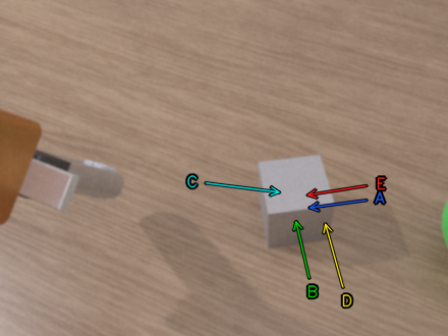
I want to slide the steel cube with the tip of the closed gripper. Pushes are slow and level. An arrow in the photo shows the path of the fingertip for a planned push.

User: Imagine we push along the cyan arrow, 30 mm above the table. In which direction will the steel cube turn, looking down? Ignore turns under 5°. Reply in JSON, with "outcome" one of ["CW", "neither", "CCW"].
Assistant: {"outcome": "neither"}
